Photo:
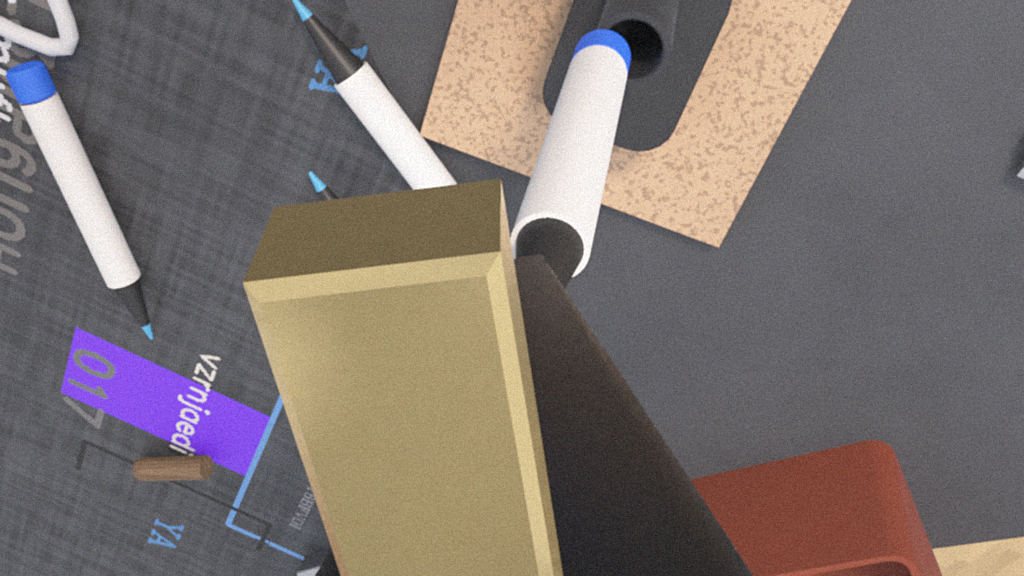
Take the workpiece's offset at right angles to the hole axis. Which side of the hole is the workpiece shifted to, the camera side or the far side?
The far side, 2.0 mm.

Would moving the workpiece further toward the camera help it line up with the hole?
Yes

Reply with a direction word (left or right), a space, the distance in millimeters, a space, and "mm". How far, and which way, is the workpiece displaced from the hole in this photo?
left 6.0 mm

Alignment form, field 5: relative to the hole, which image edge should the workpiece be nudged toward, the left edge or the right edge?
Right edge
